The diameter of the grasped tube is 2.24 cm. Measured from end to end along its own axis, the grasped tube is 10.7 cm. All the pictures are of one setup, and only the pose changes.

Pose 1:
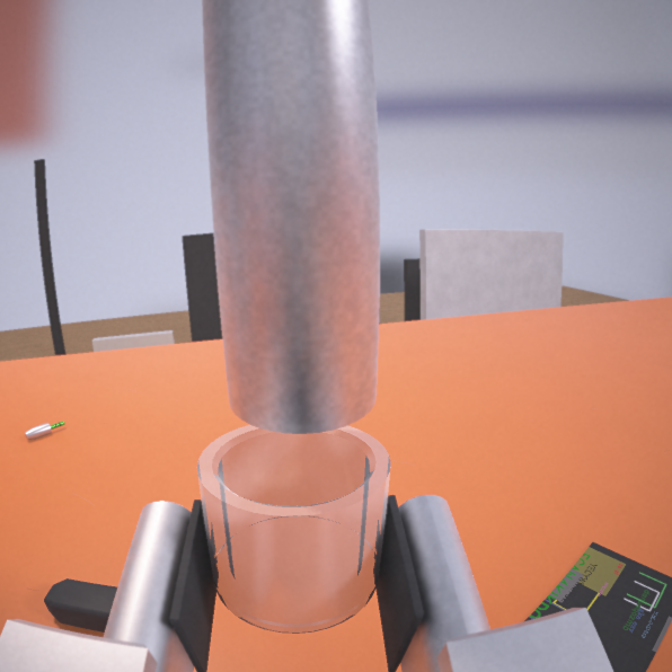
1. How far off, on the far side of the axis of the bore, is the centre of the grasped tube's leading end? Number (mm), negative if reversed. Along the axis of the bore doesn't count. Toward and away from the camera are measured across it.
3.0

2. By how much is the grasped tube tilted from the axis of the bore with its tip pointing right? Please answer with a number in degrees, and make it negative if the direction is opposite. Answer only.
1

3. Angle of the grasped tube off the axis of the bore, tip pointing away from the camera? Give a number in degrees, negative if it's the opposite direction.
6

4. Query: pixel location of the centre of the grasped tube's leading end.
(302, 394)

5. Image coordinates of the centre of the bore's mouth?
(293, 458)

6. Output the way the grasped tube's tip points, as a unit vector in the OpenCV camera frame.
[0.05, 0.94, 0.34]

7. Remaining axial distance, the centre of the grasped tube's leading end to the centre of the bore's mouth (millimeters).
9.5 mm

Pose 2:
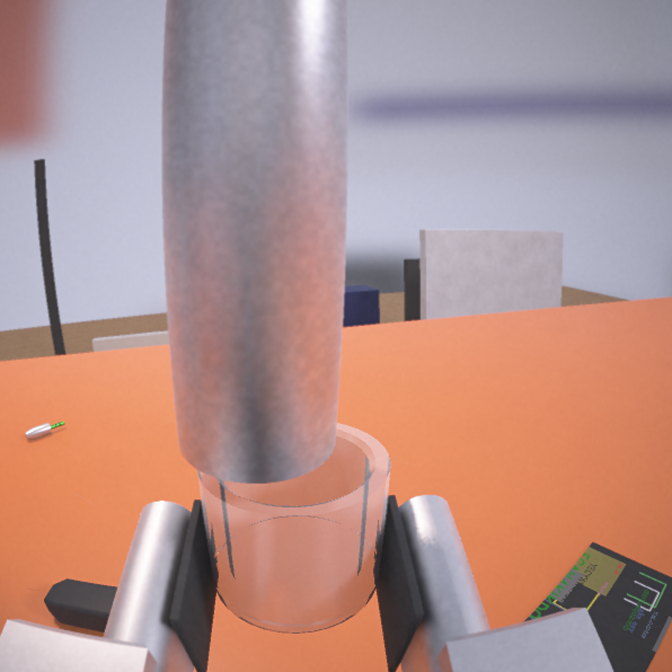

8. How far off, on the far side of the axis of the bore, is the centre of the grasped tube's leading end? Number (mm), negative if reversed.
-3.0

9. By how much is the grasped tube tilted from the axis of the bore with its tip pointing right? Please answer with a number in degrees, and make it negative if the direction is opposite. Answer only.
-2

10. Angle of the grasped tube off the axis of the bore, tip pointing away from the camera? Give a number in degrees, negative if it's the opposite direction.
4

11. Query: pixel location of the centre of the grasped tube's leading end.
(256, 437)

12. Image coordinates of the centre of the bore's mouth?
(293, 458)

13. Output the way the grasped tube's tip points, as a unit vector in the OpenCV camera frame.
[-0.01, 0.95, 0.31]

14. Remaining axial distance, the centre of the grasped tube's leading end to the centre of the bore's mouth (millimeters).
5.5 mm
